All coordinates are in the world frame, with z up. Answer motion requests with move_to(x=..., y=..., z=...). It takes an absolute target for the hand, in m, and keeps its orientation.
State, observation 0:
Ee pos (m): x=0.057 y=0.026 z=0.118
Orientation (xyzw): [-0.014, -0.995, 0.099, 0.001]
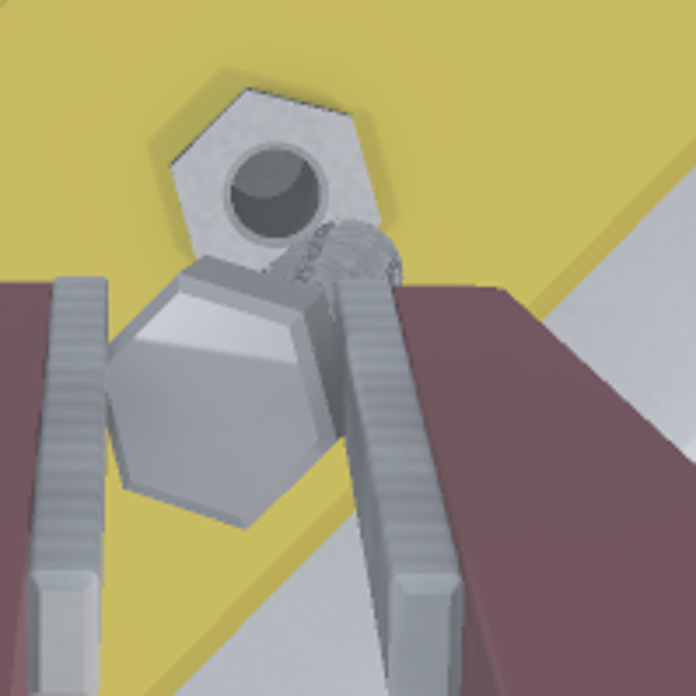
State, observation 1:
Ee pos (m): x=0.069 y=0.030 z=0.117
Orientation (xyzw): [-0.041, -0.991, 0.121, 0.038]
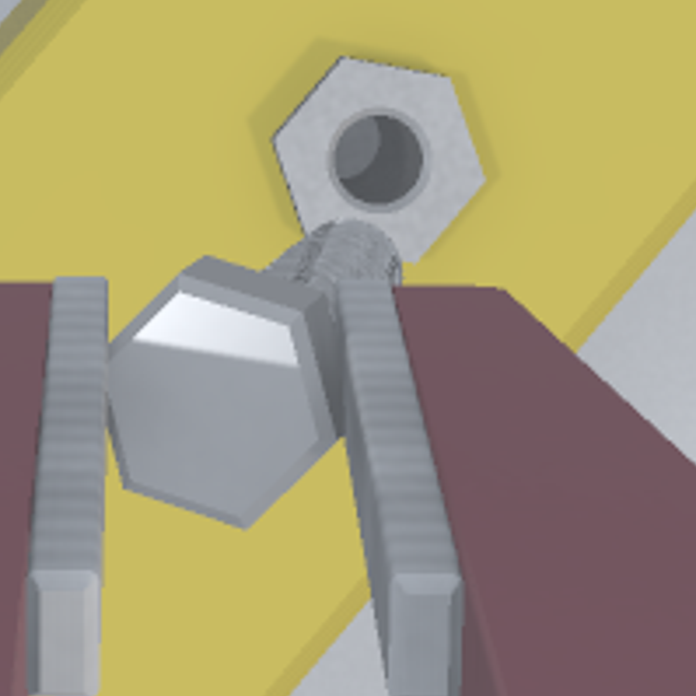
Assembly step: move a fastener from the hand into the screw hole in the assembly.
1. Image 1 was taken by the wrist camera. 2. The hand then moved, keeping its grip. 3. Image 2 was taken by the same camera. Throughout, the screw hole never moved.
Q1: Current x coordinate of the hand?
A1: 0.069 m

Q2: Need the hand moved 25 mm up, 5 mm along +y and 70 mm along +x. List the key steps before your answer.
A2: Now at x=0.069 y=0.030 z=0.117
Move by x=0.070 y=0.005 z=0.025
x: 0.069 + 0.070 = 0.139
y: 0.030 + 0.005 = 0.035
z: 0.117 + 0.025 = 0.142
So: move_to(x=0.139, y=0.035, z=0.142)
